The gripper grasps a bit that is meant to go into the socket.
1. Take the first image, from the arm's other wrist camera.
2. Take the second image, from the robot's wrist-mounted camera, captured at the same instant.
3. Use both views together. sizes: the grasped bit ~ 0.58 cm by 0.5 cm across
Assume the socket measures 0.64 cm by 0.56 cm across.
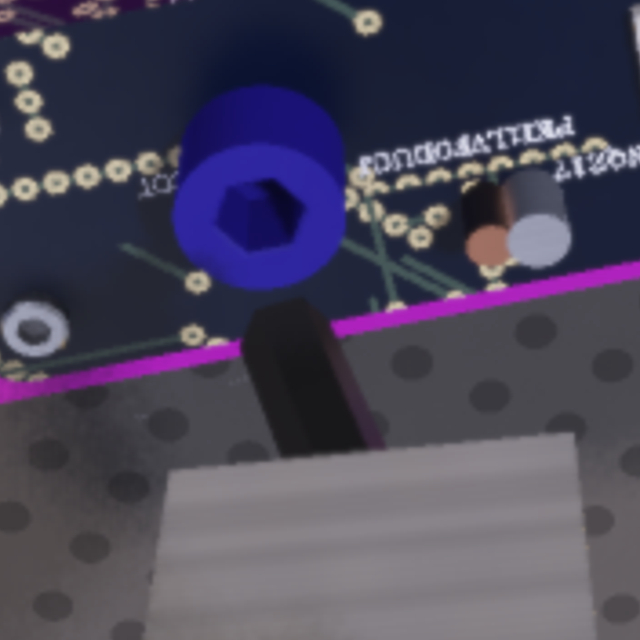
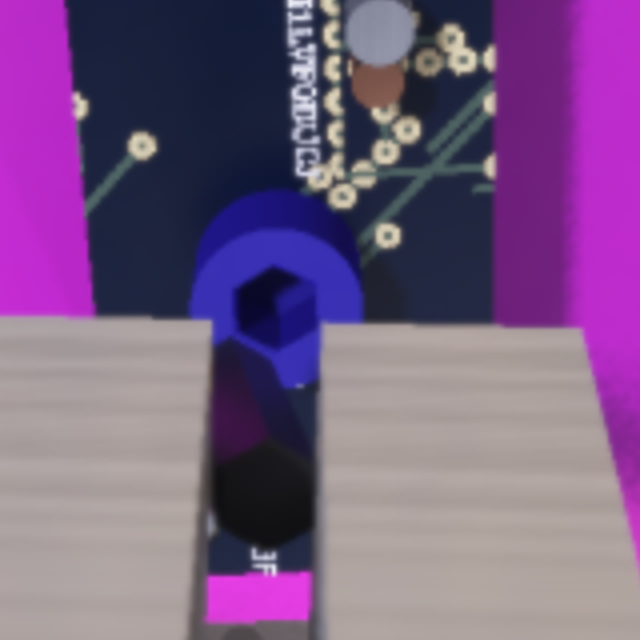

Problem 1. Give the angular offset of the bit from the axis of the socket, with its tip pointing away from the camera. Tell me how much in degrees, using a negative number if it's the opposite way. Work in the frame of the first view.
-2
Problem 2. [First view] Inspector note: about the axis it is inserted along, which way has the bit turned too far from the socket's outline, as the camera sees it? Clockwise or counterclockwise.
clockwise
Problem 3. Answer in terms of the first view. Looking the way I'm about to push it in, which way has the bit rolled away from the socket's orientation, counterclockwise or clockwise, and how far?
Clockwise, 5°.
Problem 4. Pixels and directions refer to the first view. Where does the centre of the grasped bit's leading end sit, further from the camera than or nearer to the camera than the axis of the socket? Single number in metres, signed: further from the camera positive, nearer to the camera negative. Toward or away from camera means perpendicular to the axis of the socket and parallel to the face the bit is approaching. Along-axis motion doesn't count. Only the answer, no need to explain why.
-0.0031
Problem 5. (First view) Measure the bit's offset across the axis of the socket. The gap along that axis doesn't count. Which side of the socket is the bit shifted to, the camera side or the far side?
The camera side, 3.1 mm.
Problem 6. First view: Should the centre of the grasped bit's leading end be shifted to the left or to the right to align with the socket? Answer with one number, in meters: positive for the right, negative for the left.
-0.0017
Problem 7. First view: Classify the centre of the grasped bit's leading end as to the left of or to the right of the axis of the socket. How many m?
0.0017 m right
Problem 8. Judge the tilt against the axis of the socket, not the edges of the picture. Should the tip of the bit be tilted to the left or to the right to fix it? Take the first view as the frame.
The tip should be tilted to the right.
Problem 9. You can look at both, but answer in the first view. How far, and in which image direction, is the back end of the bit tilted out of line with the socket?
15° to the right
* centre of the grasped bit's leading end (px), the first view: (282, 330)
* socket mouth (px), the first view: (259, 218)
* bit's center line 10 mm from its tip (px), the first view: (327, 437)
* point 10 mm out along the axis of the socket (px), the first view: (257, 303)
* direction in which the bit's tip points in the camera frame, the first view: [-0.31, -0.47, 0.83]
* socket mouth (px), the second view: (276, 310)
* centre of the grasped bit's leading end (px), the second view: (229, 381)
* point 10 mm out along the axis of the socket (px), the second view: (274, 368)
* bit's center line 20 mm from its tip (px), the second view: (249, 441)
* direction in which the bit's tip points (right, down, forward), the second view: [0.01, -0.24, 0.97]
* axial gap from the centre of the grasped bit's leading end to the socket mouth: 0.0171 m
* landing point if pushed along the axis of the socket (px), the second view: (237, 280)
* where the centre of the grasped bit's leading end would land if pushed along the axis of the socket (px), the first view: (284, 180)
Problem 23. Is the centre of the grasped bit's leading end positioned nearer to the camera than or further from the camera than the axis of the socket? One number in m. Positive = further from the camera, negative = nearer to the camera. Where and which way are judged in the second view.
-0.0021
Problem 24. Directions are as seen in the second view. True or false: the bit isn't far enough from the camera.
True
